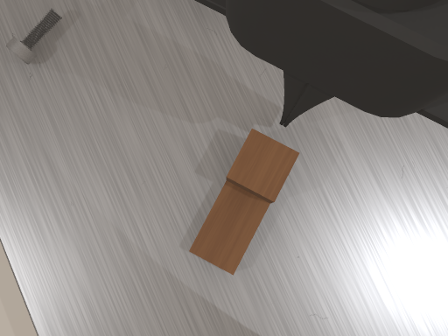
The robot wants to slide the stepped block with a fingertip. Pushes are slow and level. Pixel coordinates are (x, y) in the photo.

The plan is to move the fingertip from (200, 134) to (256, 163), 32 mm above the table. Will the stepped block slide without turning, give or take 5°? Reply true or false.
false
